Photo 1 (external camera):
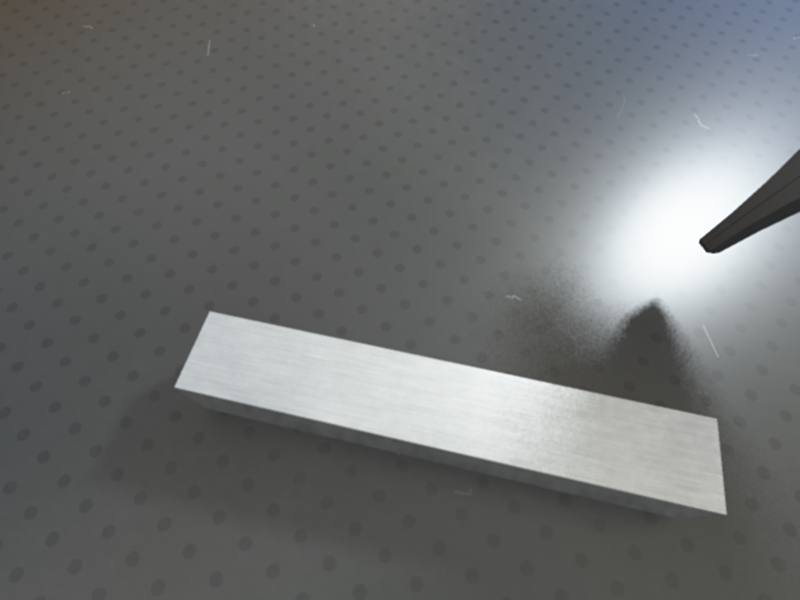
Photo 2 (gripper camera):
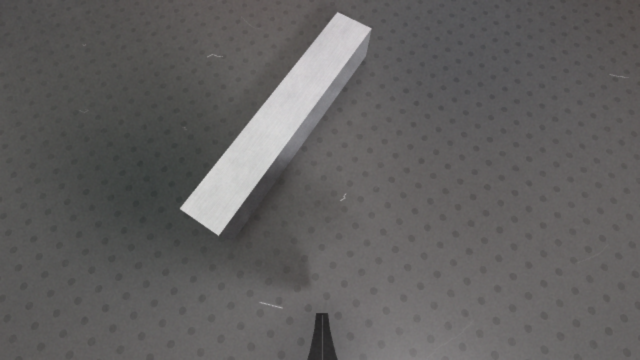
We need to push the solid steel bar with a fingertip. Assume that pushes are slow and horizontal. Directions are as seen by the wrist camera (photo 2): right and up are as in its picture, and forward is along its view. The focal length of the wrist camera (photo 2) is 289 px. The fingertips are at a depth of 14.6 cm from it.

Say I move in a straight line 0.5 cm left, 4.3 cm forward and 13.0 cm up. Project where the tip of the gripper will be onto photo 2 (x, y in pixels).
[314, 88]

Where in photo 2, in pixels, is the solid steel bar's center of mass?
[288, 119]

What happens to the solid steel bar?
It slides, and turns counterclockwise by about 10° (seen from above).
